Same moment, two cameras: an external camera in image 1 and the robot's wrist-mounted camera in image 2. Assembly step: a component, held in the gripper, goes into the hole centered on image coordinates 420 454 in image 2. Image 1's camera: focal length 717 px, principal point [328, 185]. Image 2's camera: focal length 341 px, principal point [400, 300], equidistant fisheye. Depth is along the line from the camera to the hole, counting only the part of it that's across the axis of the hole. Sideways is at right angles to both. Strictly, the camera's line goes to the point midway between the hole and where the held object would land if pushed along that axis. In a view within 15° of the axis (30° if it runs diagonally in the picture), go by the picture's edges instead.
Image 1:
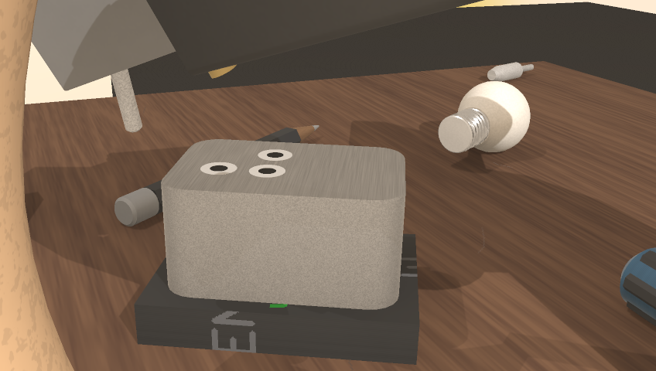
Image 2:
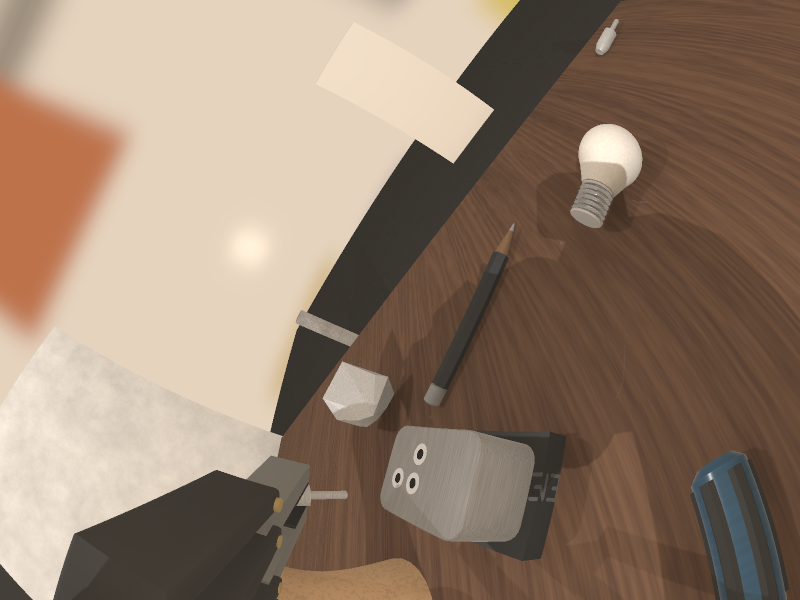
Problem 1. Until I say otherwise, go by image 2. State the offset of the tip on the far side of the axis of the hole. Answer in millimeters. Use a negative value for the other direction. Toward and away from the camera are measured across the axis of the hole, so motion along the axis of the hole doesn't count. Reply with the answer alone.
+32

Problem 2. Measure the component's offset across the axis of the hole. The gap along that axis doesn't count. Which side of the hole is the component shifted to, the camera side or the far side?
The far side, 32 mm.
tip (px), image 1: [134, 129]
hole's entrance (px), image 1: [275, 155]
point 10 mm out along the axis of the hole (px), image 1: [275, 120]
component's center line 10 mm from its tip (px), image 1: [124, 92]
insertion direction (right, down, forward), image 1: [-0.02, 0.93, 0.37]
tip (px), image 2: [347, 494]
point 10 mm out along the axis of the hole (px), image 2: [399, 449]
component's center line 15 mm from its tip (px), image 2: [315, 495]
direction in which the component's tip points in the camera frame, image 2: [0.91, 0.15, 0.39]
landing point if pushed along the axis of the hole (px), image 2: [374, 500]
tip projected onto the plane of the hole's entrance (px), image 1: [139, 185]

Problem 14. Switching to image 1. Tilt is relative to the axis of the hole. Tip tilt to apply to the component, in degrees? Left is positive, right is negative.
+8°
